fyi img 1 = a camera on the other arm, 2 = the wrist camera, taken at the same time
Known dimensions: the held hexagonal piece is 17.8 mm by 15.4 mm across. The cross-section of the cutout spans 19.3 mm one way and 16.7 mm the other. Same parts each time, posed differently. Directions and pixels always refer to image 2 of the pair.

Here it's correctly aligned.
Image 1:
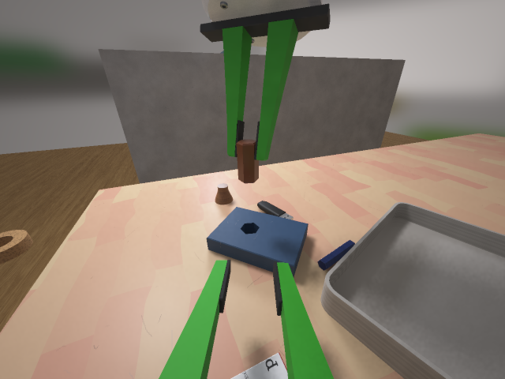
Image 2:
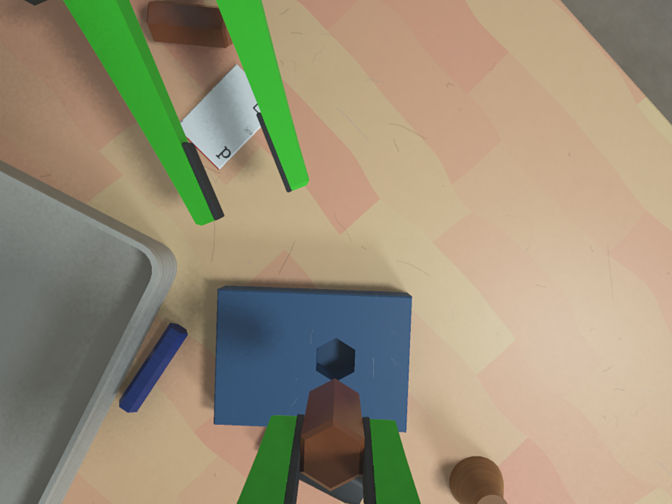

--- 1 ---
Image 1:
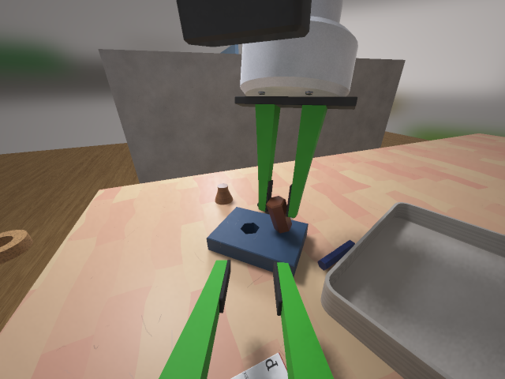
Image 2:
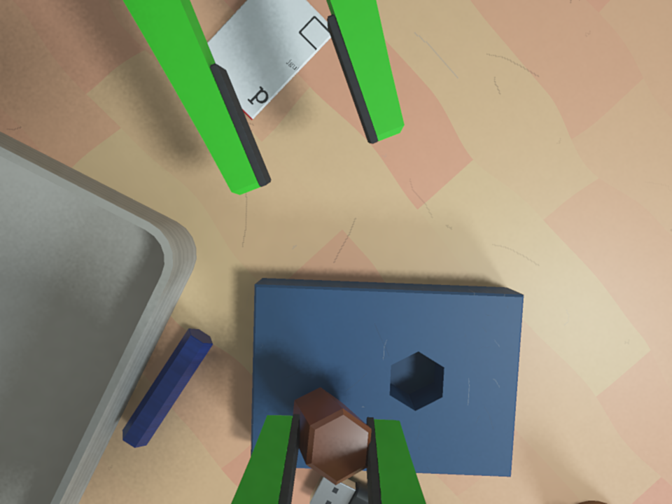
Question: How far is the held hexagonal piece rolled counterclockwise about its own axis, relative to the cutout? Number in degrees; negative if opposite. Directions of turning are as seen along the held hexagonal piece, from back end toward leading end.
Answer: -5
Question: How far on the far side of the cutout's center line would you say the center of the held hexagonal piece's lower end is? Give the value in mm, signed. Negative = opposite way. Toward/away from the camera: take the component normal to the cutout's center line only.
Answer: 6
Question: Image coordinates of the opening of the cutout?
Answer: (416, 381)
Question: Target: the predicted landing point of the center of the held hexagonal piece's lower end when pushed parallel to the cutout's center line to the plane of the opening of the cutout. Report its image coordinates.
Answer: (317, 412)
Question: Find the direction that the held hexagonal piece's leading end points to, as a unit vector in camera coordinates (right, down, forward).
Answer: [-0.21, 0.12, 0.97]

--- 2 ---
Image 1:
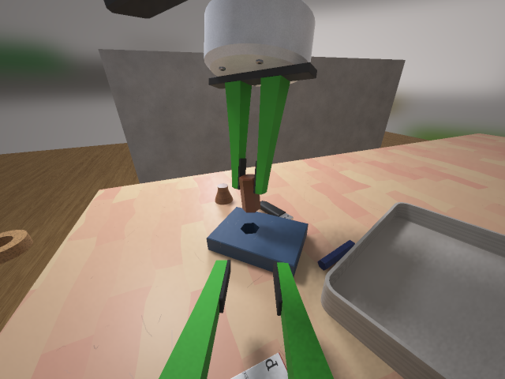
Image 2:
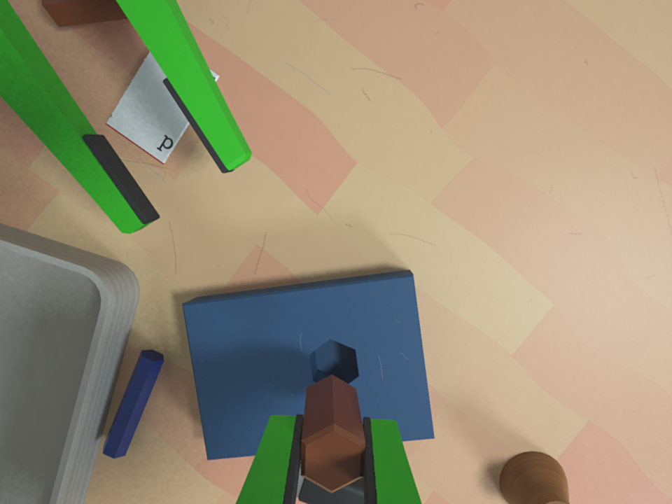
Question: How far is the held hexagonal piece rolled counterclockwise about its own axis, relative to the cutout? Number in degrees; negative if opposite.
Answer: -10
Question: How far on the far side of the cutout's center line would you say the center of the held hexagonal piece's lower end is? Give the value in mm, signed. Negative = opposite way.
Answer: 5
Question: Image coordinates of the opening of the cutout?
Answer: (334, 365)
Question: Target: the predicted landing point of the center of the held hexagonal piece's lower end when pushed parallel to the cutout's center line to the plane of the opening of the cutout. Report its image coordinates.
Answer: (335, 378)
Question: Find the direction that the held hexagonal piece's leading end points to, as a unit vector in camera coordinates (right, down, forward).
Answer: [-0.03, -0.10, 0.99]
